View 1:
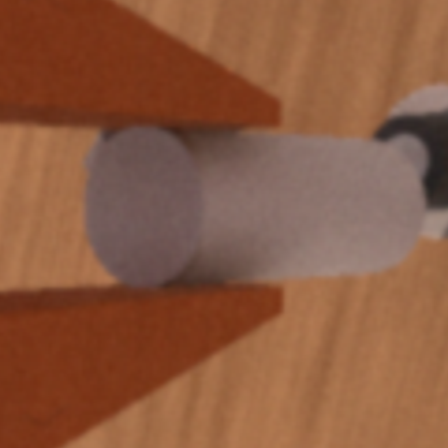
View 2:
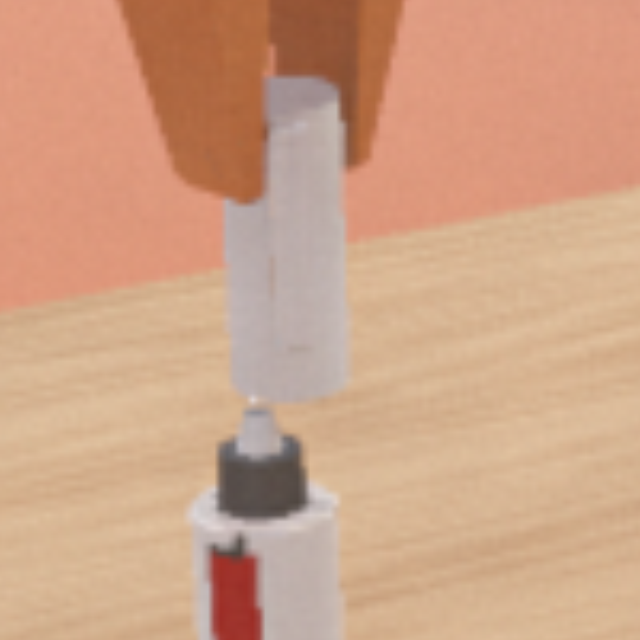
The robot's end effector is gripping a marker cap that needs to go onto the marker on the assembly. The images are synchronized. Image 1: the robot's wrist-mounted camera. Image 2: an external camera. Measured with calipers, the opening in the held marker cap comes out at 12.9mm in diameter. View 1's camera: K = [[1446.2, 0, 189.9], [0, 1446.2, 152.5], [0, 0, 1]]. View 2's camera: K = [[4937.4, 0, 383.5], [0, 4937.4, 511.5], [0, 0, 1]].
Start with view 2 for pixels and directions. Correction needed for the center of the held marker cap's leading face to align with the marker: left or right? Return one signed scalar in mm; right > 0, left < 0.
-4
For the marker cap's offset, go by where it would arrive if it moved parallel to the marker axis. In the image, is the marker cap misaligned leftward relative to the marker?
No
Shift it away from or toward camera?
Toward
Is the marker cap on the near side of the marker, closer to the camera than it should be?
No
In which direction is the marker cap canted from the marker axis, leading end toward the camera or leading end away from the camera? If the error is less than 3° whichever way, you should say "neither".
neither
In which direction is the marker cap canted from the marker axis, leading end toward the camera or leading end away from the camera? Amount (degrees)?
Away, 1°
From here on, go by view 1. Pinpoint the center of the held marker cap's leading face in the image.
(368, 206)
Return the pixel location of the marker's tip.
(382, 159)
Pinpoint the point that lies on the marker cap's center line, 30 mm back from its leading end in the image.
(195, 206)
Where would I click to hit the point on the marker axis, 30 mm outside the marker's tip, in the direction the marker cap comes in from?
(217, 153)
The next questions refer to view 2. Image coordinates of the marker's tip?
(258, 410)
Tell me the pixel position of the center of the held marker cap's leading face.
(290, 381)
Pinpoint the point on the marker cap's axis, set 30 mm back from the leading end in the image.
(281, 153)
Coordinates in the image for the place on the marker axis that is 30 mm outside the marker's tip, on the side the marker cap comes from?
(246, 181)
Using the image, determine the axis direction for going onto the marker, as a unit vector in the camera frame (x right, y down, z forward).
[0.04, 0.92, 0.38]
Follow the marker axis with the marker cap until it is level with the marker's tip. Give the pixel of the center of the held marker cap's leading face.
(291, 399)
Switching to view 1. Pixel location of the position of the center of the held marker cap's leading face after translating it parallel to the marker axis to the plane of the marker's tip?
(380, 206)
